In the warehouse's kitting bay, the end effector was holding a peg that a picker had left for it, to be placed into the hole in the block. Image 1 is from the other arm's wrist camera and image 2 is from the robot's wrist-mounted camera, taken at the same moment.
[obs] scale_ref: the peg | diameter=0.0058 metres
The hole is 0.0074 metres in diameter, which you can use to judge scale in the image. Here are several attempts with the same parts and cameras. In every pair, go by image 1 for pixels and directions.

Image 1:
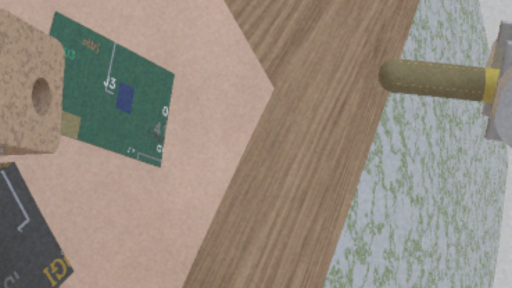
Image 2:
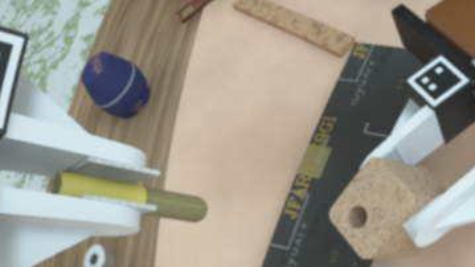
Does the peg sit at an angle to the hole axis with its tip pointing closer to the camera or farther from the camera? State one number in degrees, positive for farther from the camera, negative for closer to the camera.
+5.9
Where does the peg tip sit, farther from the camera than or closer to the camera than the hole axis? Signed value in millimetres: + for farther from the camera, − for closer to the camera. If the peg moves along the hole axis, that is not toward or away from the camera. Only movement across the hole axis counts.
-1
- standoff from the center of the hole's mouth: 62 mm

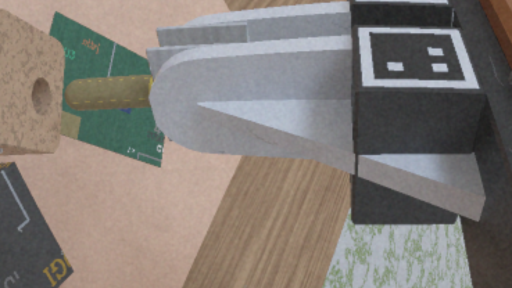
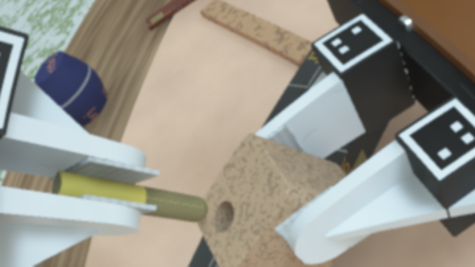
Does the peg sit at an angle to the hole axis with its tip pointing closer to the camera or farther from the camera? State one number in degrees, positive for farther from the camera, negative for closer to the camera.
-0.2
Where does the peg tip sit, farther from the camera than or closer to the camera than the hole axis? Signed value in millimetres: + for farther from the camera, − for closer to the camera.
0
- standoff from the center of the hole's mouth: 6 mm

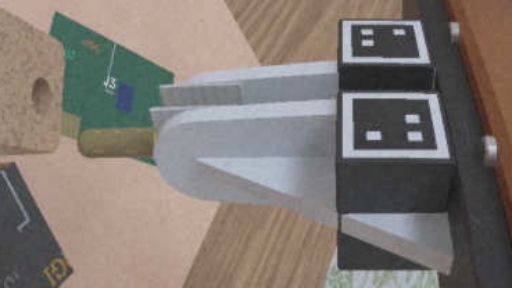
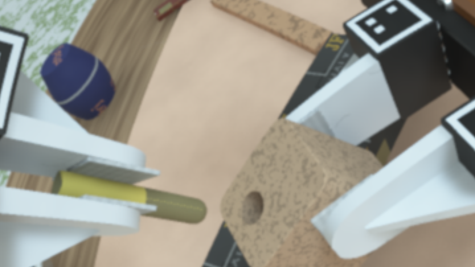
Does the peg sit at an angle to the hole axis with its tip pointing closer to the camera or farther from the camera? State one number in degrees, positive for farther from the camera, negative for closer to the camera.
+2.4
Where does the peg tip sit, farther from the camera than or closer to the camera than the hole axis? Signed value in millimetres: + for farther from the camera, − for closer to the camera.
+8
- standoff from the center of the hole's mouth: 4 mm

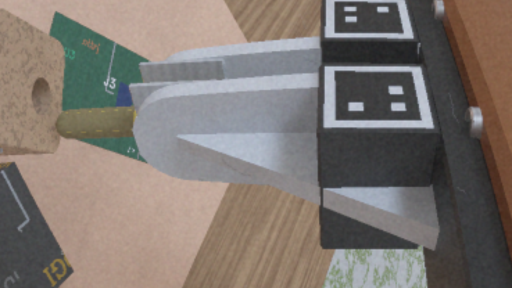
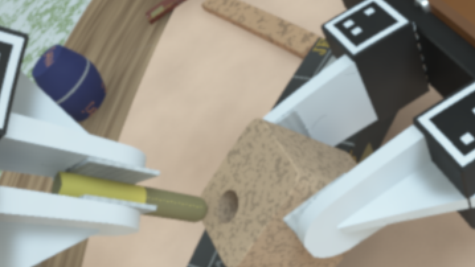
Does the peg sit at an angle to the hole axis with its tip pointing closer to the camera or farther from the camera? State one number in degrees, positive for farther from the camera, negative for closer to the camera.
0.0
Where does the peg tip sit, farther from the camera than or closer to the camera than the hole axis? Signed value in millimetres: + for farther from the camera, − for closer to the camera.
+5
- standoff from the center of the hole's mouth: 1 mm
